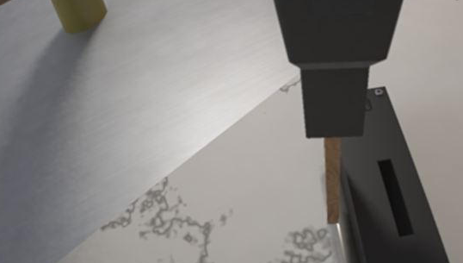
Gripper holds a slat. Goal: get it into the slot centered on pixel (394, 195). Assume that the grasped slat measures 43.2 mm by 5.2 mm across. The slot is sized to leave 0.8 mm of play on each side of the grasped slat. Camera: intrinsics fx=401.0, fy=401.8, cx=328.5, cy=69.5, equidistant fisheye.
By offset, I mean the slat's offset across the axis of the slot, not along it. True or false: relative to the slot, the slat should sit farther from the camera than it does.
False

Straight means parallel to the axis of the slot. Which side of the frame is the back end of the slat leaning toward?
Right

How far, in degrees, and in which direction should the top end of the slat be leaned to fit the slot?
2° to the left

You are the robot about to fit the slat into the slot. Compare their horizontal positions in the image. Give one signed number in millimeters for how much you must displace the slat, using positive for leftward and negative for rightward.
-31.6 mm

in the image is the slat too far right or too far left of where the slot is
too far left

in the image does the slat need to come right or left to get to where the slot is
right

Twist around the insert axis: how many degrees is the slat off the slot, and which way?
7°, clockwise

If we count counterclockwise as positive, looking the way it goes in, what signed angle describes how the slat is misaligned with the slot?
-7°
